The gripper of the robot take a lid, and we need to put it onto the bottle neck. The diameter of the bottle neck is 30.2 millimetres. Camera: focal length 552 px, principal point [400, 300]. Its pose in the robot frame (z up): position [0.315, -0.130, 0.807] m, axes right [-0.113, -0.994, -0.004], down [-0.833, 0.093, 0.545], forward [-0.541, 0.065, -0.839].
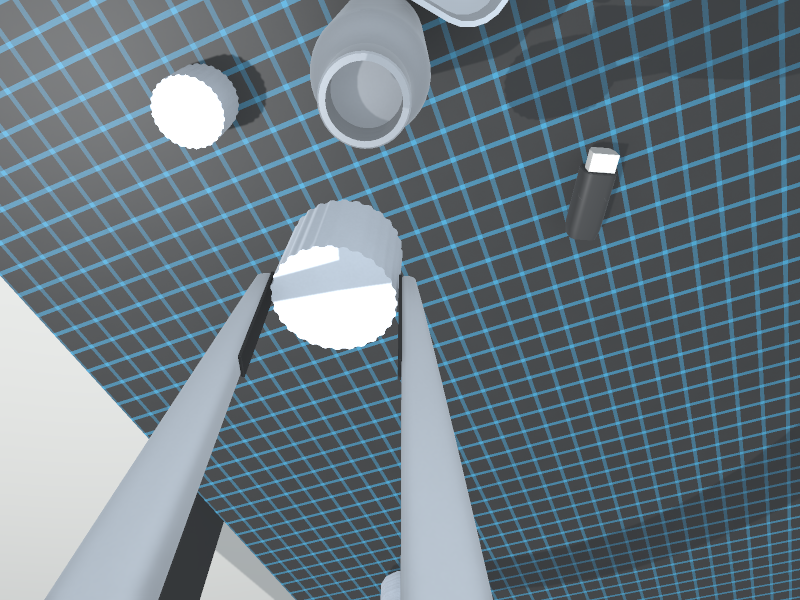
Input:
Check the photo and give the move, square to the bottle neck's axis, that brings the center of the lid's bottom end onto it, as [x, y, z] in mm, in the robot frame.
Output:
[41.6, -10.7, 0.0]

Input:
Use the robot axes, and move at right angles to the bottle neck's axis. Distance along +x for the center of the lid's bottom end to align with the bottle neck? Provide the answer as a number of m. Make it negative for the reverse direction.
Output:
0.0416

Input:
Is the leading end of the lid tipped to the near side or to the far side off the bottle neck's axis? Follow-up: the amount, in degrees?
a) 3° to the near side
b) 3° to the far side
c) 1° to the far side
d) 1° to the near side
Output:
a

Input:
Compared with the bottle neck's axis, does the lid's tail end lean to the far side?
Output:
Yes

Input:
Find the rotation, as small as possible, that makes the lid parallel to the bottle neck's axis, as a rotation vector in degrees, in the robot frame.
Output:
[3, 2, 0]

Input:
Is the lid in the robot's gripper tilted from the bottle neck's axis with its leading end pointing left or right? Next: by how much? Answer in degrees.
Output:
2° right

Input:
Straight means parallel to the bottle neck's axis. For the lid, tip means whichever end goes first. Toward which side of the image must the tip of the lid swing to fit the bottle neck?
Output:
Left

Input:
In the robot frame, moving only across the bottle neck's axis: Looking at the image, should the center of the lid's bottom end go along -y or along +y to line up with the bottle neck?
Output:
-y

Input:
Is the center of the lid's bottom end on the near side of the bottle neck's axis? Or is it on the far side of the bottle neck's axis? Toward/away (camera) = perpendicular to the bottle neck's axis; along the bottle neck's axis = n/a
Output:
Far side

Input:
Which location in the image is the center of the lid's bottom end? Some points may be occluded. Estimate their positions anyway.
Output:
[347, 250]

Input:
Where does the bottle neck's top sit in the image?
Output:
[364, 102]

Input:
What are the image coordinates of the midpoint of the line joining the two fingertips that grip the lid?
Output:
[337, 282]

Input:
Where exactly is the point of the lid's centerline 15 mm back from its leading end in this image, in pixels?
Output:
[340, 275]

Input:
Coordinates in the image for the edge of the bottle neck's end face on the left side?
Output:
[319, 91]

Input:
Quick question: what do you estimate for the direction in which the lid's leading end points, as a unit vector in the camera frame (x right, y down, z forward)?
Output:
[0.06, -0.58, 0.82]

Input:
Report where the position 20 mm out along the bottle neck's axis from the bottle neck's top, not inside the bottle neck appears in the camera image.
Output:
[360, 119]

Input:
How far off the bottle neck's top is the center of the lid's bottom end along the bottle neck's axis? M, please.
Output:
Can't tell exactly from nearly end-on: probably 0.0060 to 0.0260 m. A look from the side would help.

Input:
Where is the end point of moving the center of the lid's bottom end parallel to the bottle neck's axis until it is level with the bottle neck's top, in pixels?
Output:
[351, 224]

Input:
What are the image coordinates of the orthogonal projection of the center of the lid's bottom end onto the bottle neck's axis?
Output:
[360, 119]
